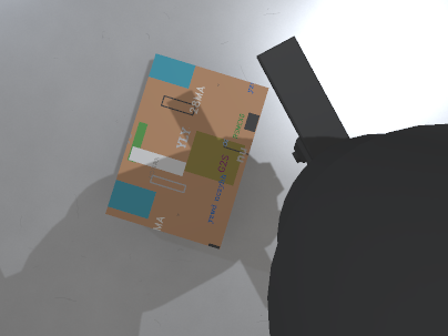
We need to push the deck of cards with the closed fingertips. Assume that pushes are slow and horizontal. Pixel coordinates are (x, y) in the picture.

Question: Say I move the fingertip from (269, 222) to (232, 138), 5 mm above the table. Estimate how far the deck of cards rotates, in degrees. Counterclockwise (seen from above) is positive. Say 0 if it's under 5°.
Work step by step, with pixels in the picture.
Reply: In the picture, it goes mostly up.
The center of mass is at (189, 148).
The push's line passes right of the center of mass.
Pushing up, right of the center of mass, turns it counterclockwise.
Answer: 25
